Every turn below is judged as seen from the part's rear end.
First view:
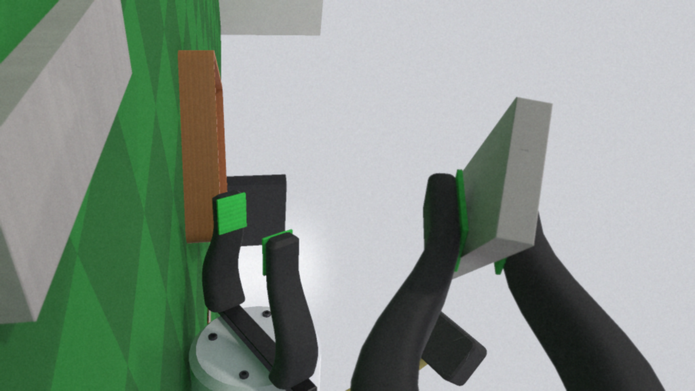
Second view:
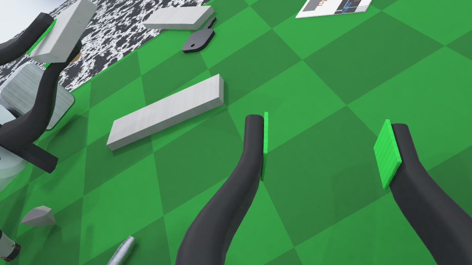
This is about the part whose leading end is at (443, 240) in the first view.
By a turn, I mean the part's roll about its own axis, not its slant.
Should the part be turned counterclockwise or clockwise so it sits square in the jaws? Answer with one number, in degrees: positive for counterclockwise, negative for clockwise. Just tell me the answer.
+7.8
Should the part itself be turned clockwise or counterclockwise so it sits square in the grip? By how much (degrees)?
counterclockwise, 7.8°
